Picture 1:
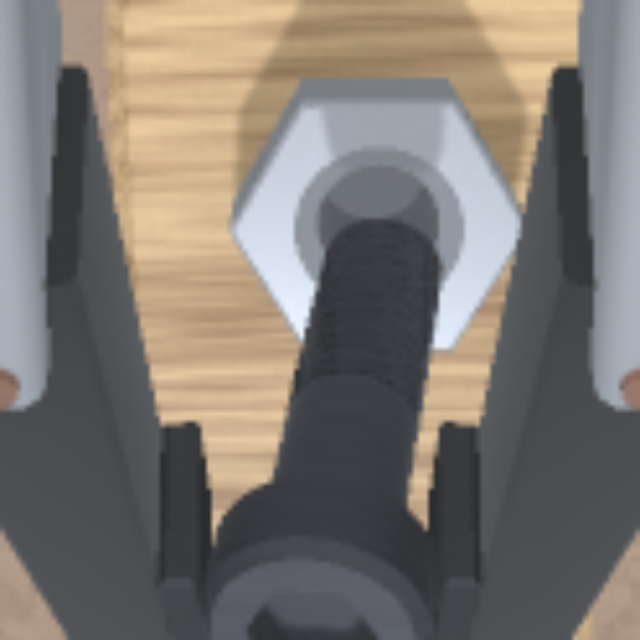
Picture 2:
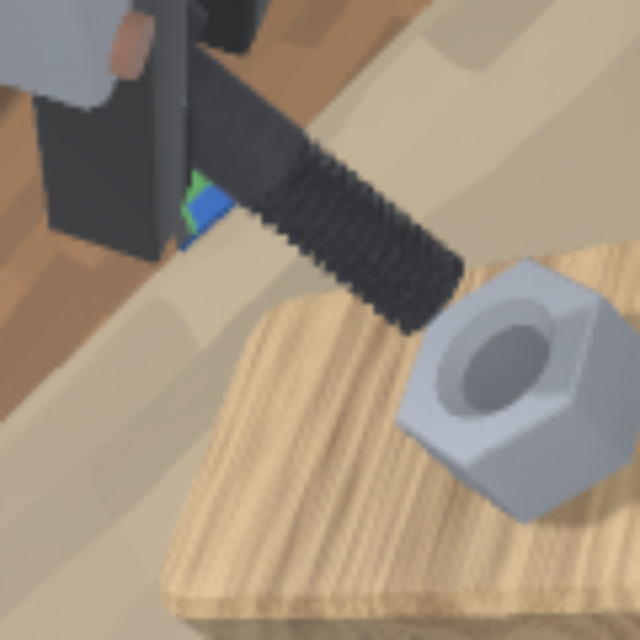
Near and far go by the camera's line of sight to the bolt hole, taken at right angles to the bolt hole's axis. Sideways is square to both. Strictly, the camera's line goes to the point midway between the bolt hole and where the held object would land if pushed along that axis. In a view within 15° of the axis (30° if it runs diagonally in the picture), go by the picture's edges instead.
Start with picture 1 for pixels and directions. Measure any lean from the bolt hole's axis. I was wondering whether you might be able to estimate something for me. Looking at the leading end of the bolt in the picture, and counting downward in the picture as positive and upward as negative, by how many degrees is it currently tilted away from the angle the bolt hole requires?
-18.7°
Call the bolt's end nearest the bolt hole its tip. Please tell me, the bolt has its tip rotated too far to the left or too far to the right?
Too far to the right.
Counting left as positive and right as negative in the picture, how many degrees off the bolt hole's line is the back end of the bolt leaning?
7.6°
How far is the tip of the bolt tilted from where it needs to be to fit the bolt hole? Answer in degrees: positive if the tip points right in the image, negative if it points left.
+7.6°
